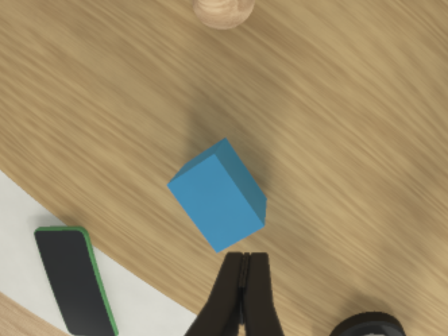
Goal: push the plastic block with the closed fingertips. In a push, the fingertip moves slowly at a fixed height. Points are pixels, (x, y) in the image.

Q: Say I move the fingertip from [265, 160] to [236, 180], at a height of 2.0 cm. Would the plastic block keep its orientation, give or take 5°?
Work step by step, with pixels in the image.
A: In the image, it goes mostly left.
The center of mass is at [221, 192]. Projected to the push's height, it's at [222, 188].
The push's line passes through the center of mass.
Pushing left, through the center of mass, slides it with almost no turn.
Answer: Yes.
